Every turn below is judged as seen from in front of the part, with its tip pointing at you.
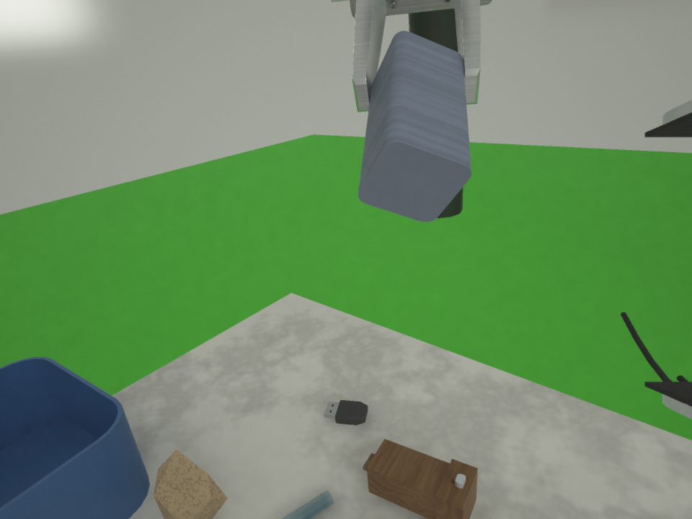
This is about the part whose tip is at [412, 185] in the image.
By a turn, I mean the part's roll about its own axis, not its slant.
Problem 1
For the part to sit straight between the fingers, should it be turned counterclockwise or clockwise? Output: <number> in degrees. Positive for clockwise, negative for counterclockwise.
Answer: -29

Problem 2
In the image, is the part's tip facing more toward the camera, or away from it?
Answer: toward
